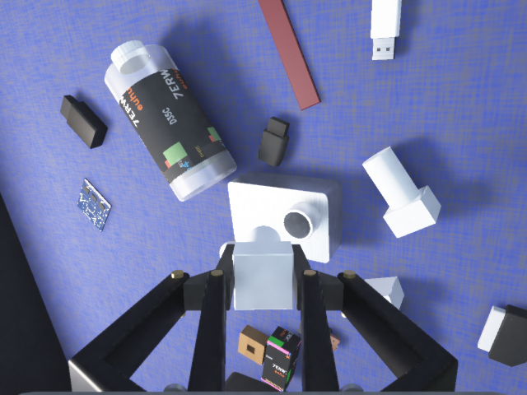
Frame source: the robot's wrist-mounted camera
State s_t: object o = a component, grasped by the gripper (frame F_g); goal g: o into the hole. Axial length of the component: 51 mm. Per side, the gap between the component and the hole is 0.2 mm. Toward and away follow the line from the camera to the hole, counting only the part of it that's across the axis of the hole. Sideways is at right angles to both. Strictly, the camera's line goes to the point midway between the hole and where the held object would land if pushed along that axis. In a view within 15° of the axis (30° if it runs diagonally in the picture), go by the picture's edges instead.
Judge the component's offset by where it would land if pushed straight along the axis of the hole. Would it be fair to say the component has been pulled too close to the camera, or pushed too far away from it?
pulled

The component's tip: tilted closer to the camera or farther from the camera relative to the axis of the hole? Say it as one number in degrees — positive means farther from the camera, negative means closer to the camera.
29.6

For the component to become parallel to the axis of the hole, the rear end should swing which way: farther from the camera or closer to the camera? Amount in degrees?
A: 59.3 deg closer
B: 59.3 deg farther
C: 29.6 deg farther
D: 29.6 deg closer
C

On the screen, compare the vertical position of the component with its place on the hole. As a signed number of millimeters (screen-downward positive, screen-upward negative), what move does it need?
+6.3 mm

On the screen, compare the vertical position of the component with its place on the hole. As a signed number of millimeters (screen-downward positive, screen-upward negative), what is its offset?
-6.3 mm

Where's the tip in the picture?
[263, 242]

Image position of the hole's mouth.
[296, 225]

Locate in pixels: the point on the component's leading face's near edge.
[274, 228]

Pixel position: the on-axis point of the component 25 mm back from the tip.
[263, 259]

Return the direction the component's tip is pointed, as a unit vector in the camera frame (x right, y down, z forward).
[0.00, -0.22, 0.98]

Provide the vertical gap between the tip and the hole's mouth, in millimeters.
46.2

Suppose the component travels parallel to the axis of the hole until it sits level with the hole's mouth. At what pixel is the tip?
[299, 209]

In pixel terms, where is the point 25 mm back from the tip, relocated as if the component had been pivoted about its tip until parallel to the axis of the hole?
[238, 265]
